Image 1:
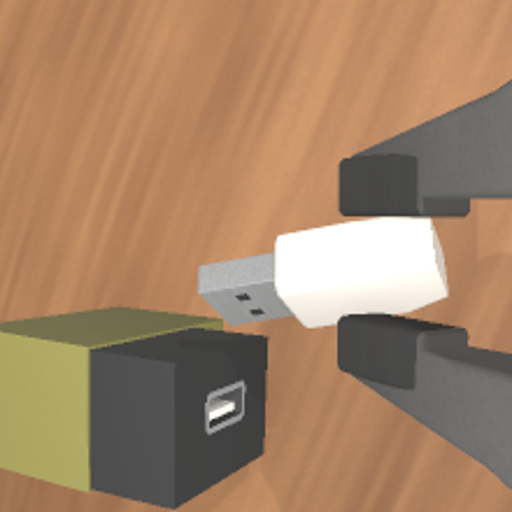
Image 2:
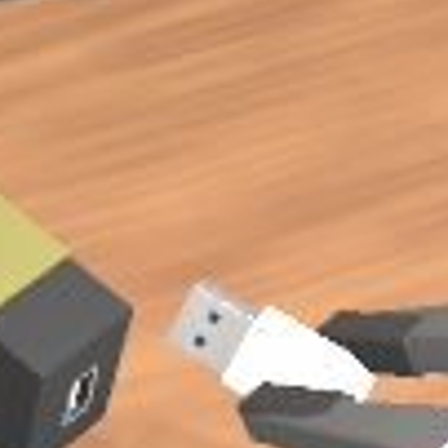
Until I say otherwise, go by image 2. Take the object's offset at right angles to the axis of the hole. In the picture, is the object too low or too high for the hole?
It's too high in the picture.
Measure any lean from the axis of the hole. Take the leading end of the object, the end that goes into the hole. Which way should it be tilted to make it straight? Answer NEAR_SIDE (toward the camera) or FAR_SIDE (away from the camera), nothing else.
FAR_SIDE
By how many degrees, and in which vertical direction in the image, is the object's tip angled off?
8° down
